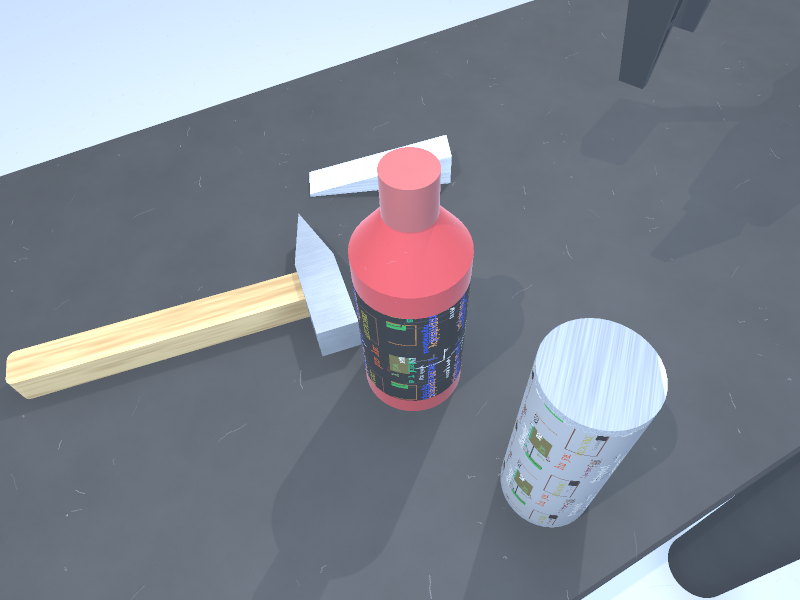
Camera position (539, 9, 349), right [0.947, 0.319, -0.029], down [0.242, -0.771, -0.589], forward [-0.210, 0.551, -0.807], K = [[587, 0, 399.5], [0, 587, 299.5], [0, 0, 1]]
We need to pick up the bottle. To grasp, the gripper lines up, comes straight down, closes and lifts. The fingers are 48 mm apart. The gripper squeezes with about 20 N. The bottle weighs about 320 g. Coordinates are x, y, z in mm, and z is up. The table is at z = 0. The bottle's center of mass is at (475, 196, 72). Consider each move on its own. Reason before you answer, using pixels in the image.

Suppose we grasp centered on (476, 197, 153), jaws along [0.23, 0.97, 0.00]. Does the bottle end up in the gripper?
Open fingertips: (383, 237) and (436, 174)
Their height above the table: 153 mm
Way in: clear.
The fingers overlap it by 23 mm from their tips.
Width at the pads: 27 mm
Once gripped, the pads press on it head-on.
Weight: about 320 g
Center of mass: (411, 306), 1 mm horizontally from the middle of where it's gripped
The pads can hold that.
Answer: Yes

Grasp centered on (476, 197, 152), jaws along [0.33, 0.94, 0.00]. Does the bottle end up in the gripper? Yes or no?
Open fingertips: (380, 236) and (442, 177)
Their height above the table: 152 mm
Way in: clear.
The fingers overlap it by 24 mm from their tips.
Width at the pads: 27 mm
Once gripped, the pads press on it head-on.
Weight: about 320 g
Center of mass: (411, 306), 1 mm horizontally from the middle of where it's gripped
The pads can hold that.
Answer: Yes

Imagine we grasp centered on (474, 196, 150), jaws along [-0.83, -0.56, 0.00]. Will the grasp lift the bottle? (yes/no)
Open fingertips: (359, 221) and (456, 199)
Their height above the table: 150 mm
Way in: clear.
The fingers overlap it by 26 mm from their tips.
Width at the pads: 27 mm
Once gripped, the pads press on it head-on.
Weight: about 320 g
Center of mass: (411, 306), 1 mm horizontally from the middle of where it's gripped
The pads can hold that.
Answer: yes
